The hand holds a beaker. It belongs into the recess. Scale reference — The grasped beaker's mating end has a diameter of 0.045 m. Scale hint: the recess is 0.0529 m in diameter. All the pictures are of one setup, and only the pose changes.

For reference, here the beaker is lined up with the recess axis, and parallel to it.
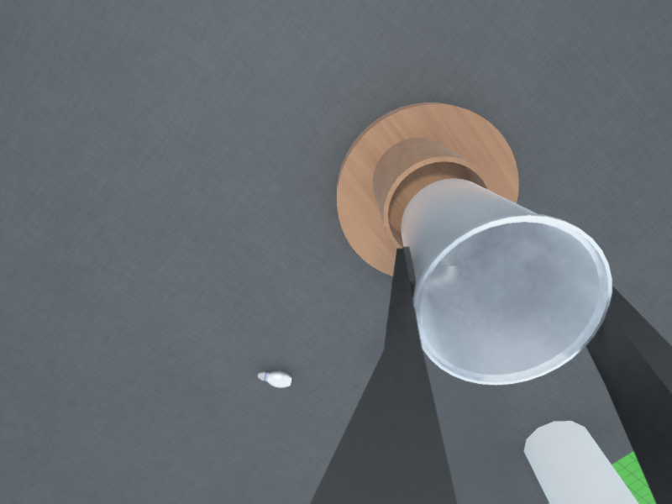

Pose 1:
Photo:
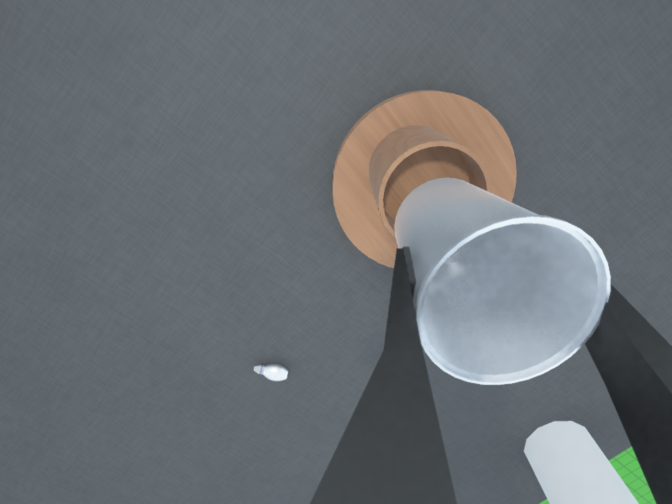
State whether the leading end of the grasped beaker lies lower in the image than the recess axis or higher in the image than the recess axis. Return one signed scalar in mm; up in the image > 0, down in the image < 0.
-7.1
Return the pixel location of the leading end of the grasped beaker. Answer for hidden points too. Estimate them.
[441, 224]
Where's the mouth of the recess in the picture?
[434, 198]
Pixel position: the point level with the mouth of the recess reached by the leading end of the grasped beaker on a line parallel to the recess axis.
[432, 212]
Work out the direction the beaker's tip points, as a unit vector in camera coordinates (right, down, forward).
[-0.05, -0.41, 0.91]
